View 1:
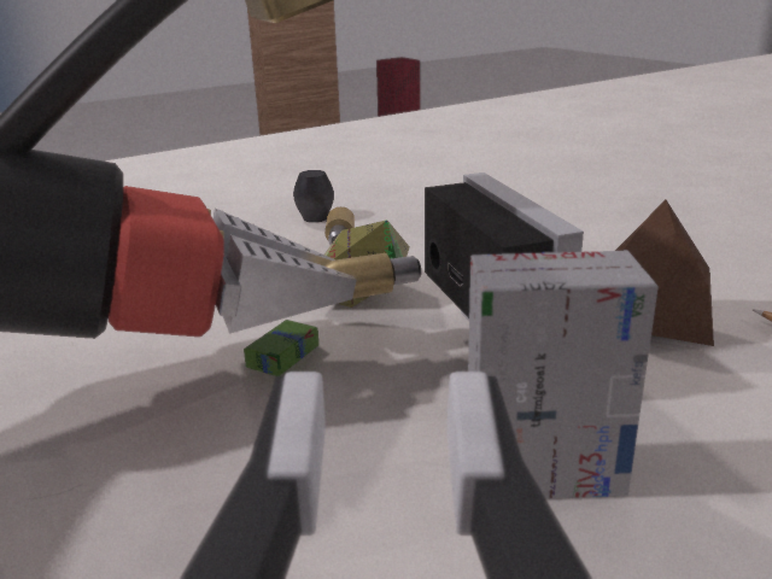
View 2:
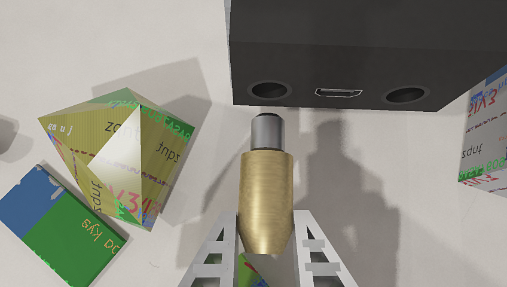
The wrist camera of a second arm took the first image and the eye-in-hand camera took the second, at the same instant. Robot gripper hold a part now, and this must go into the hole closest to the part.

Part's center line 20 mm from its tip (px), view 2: [266, 175]
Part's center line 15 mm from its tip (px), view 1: [385, 273]
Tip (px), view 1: [418, 268]

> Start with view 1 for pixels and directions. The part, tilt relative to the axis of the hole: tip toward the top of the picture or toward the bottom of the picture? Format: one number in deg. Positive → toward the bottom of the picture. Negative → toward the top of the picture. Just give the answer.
0

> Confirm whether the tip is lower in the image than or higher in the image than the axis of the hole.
Lower
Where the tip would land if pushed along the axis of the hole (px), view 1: [434, 265]
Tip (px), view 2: [268, 117]
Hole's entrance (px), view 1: [434, 255]
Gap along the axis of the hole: 8 mm

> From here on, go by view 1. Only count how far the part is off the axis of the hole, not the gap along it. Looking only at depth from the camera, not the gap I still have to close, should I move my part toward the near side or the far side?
Toward the near side.

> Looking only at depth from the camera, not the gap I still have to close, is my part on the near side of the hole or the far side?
It's on the far side.
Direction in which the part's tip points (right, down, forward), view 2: [0.04, -0.96, 0.29]
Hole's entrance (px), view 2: [269, 90]
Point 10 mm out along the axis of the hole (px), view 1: [413, 259]
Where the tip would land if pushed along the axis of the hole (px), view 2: [268, 96]
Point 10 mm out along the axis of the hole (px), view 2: [269, 118]

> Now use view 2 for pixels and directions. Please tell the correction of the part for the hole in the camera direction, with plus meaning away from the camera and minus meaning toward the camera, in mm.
-5 mm

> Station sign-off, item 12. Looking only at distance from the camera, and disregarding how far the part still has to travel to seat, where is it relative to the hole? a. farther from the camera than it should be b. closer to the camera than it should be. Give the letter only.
a
